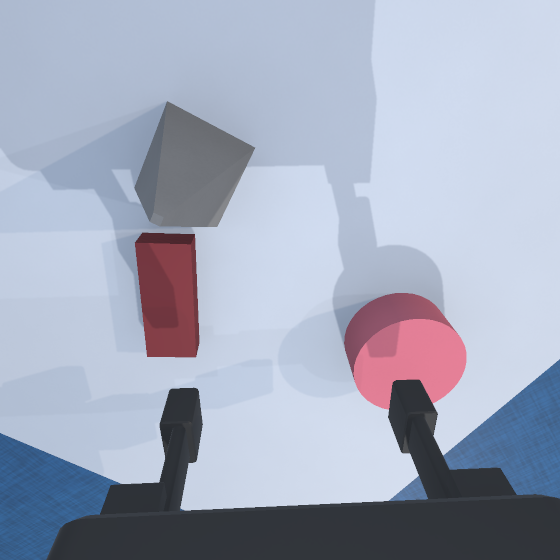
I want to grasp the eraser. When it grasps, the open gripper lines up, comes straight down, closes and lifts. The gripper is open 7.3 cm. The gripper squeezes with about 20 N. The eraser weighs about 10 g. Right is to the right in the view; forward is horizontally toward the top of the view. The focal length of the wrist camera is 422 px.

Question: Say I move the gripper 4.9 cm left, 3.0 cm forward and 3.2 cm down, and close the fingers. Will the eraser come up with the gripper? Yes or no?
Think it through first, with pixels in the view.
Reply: Open fingertips: [85, 300] and [261, 295]
Their height above the table: 0.8 cm
Way in: clear.
The fingers overlap it by 0.4 cm from their tips.
Width at the pads: 2.1 cm
Once gripped, the pads press on it head-on.
Weight: about 10 g
Center of mass: [170, 297], 0.1 cm horizontally from the middle of where it's gripped
The pads can hold that.
Answer: Yes

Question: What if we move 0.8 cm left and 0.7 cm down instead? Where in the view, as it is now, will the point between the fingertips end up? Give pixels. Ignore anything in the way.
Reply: [275, 391]

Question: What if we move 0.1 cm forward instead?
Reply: [295, 402]
